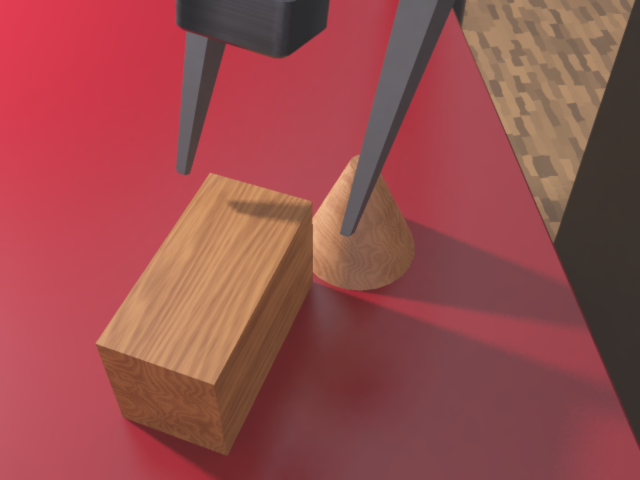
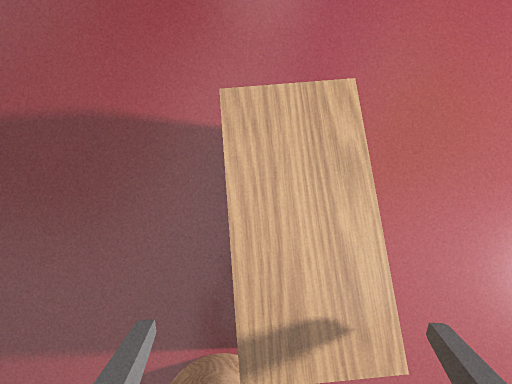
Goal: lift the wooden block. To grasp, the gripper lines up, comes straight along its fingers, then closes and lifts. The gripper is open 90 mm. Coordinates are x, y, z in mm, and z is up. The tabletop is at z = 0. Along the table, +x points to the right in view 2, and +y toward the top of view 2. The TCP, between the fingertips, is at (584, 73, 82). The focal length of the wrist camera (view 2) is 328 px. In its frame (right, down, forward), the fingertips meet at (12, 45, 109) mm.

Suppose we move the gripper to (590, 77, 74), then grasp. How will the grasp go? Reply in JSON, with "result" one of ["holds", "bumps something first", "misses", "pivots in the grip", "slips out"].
{"result": "misses"}

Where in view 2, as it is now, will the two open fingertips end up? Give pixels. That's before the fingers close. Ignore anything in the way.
(179, 309) and (430, 312)

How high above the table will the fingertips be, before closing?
74 mm

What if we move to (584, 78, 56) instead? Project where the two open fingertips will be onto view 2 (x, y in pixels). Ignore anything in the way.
(175, 303) and (393, 305)
